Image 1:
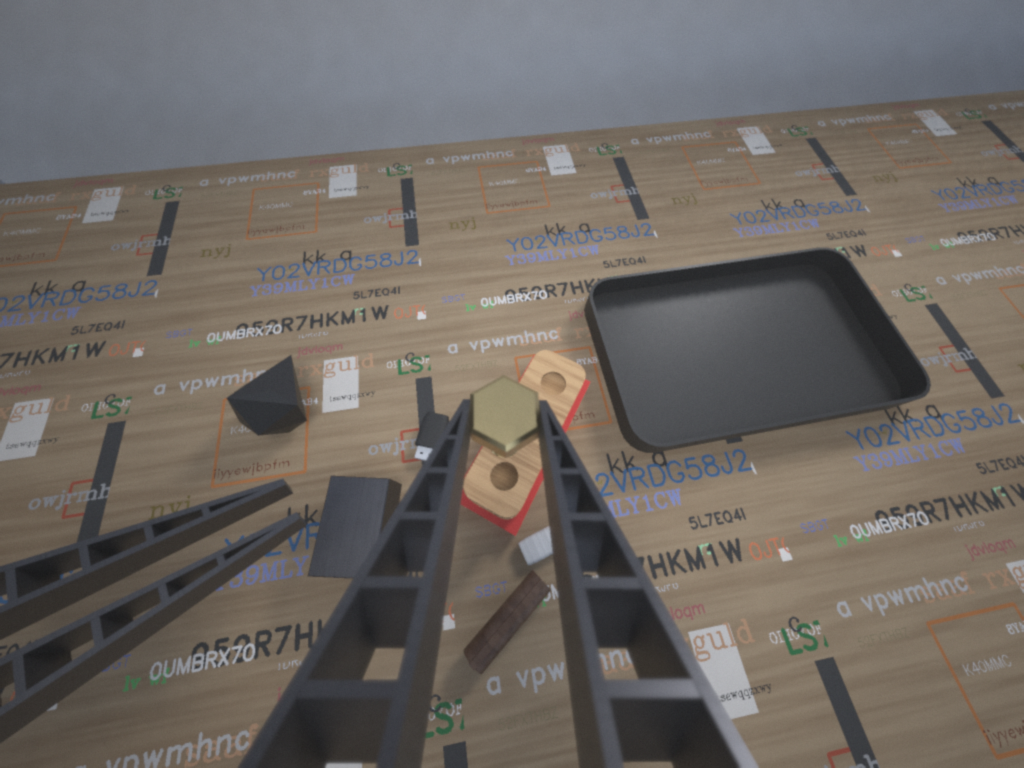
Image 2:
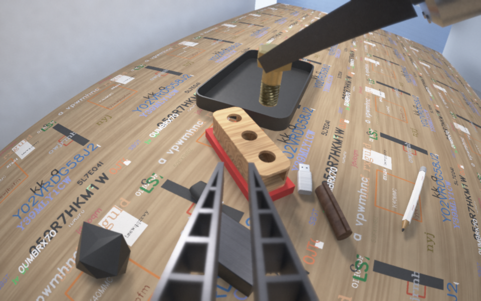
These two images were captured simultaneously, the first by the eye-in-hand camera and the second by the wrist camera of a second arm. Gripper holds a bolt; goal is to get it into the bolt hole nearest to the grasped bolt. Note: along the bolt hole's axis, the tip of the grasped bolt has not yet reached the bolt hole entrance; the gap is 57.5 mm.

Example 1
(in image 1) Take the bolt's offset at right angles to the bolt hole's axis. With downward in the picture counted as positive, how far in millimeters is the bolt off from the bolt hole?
-7.8 mm
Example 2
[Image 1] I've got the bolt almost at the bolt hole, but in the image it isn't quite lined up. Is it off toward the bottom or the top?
top
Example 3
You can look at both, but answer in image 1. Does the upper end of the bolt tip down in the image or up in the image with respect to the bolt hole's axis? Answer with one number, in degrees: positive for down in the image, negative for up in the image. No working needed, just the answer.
0
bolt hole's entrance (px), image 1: [504, 476]
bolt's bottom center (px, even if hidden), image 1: [504, 441]
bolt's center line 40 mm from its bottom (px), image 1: [504, 416]
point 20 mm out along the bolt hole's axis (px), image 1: [504, 470]
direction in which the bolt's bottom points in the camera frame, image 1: [-0.02, 0.38, 0.92]
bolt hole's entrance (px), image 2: [267, 156]
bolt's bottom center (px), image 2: [268, 102]
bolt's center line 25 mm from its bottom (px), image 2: [272, 75]
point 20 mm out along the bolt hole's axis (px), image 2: [270, 140]
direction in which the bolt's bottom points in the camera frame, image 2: [-0.07, 0.74, 0.66]
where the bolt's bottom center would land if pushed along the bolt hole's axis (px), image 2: [260, 153]
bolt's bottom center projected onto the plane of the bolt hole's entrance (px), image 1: [504, 463]
